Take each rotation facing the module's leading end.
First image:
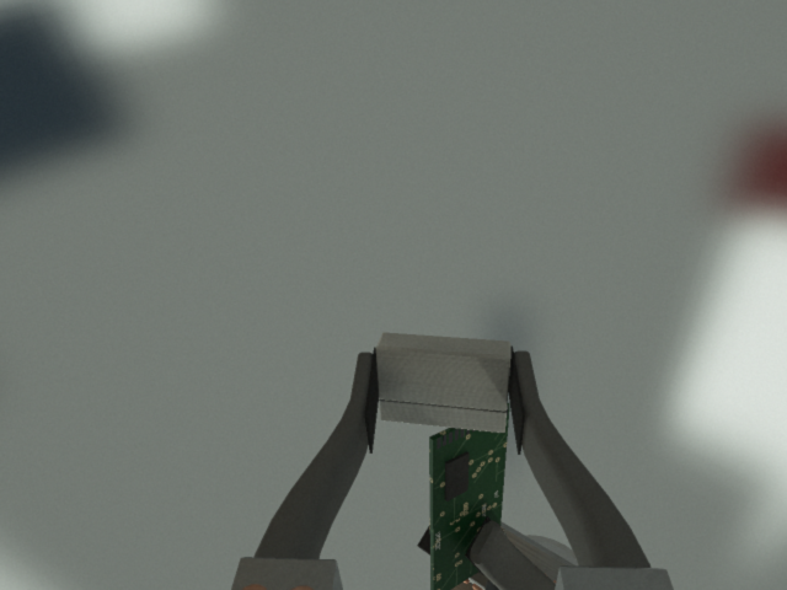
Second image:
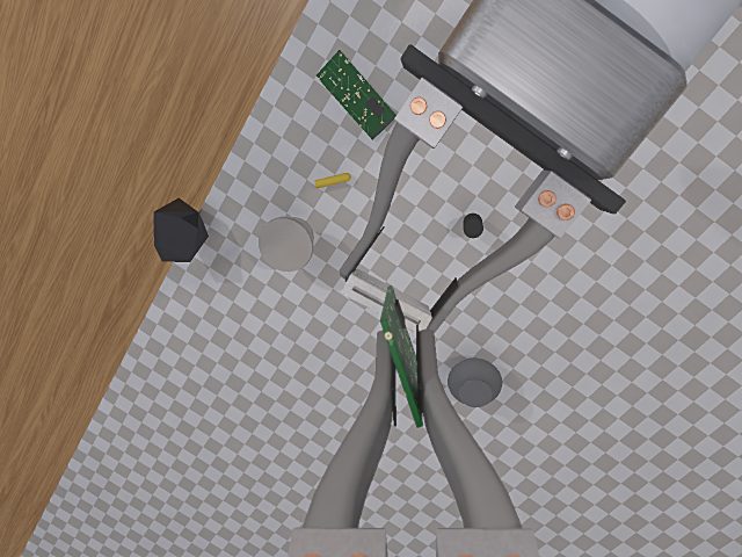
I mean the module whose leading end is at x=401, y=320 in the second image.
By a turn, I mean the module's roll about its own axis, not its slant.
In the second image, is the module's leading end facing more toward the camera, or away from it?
Away
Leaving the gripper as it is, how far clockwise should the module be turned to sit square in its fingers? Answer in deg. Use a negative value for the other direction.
-17
